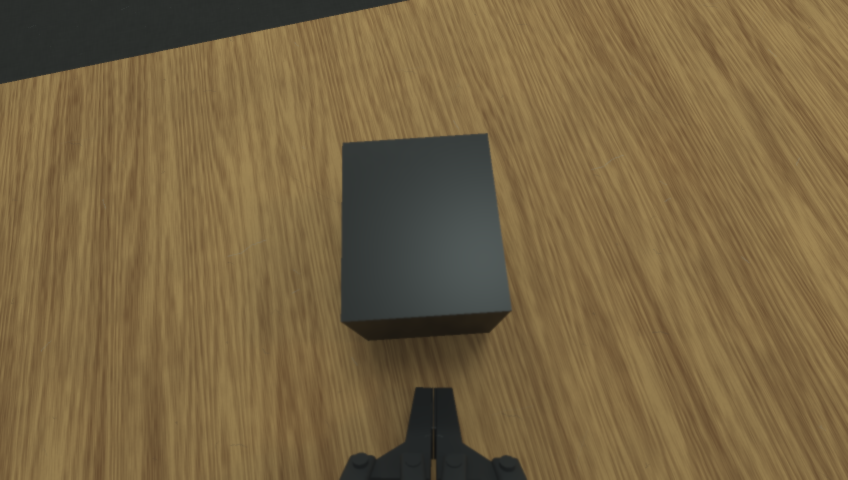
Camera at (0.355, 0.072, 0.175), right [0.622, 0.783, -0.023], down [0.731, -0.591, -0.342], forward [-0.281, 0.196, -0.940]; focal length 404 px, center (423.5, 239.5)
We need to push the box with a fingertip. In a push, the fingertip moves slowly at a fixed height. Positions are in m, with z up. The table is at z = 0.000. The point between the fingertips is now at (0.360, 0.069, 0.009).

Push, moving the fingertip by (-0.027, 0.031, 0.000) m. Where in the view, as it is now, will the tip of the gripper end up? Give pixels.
(450, 296)

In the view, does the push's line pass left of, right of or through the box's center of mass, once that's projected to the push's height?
Right of it

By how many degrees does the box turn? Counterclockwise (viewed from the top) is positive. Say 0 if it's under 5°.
7

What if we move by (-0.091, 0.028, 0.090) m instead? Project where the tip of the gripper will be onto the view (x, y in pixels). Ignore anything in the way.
(293, 30)
